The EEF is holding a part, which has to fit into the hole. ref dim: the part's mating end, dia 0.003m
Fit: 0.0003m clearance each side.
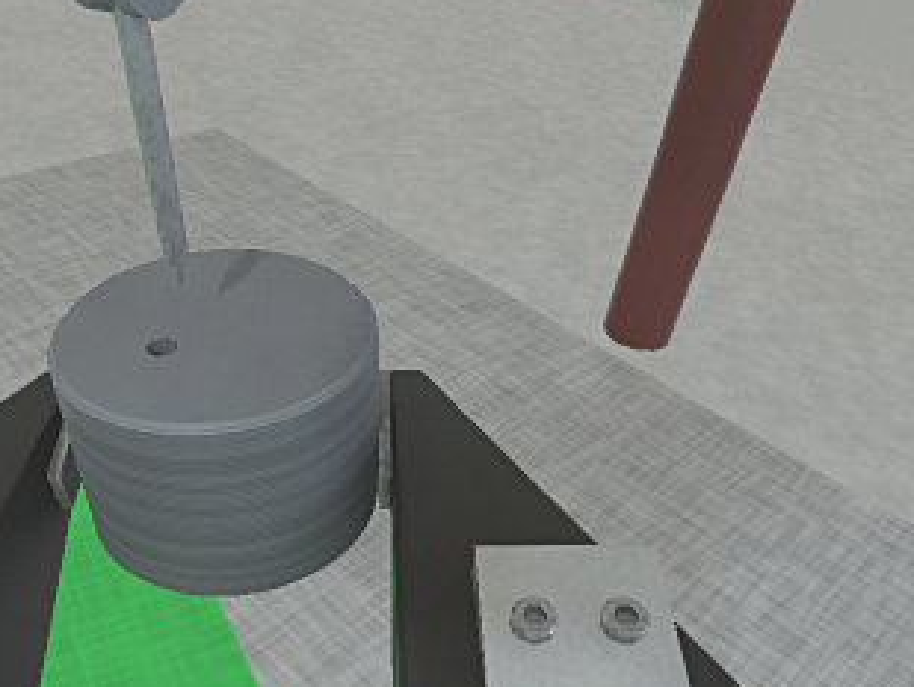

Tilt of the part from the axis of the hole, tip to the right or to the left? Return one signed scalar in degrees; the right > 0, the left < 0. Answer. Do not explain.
1
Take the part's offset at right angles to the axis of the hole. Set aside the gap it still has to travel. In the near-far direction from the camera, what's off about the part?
It's too far from the camera.
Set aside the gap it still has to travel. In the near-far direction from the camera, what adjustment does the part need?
Move it nearer the camera.
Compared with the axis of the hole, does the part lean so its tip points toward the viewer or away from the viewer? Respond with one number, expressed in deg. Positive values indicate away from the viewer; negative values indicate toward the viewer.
3
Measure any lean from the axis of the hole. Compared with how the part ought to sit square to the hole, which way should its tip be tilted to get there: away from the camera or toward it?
Toward it
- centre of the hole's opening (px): (161, 347)
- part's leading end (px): (181, 282)
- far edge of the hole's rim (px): (160, 338)
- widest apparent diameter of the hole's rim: 33 px
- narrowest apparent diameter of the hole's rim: 18 px
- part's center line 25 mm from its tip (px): (139, 59)
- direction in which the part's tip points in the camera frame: [0.02, 0.73, 0.68]
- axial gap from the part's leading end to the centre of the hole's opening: 6.2 mm
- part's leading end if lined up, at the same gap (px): (153, 300)
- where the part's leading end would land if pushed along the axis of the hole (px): (188, 328)
